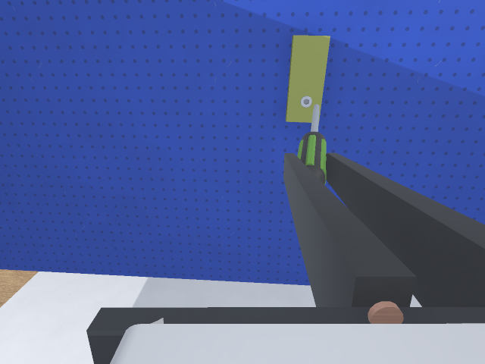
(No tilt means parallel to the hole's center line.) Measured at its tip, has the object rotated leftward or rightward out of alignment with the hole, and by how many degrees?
Rightward, 9°
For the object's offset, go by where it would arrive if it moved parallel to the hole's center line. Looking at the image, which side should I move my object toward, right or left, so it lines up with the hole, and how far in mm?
Left, 4.1 mm
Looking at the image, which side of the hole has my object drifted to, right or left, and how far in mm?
Right, 4.1 mm
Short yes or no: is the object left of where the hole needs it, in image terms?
No
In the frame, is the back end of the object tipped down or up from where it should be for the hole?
down
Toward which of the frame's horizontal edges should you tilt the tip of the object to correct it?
Toward the bottom edge
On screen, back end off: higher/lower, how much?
Lower, 11°
